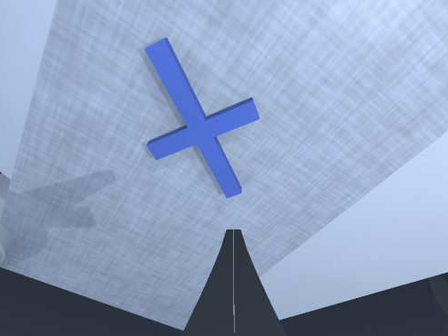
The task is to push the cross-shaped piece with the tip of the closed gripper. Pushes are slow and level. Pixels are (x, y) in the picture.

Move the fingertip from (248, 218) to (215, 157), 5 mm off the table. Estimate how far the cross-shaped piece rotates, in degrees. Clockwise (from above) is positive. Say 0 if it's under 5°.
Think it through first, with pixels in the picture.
In the picture, it goes mostly up.
The center of mass is at (201, 130).
The push's line passes through the center of mass.
Pushing up, through the center of mass, slides it with almost no turn.
Answer: 0
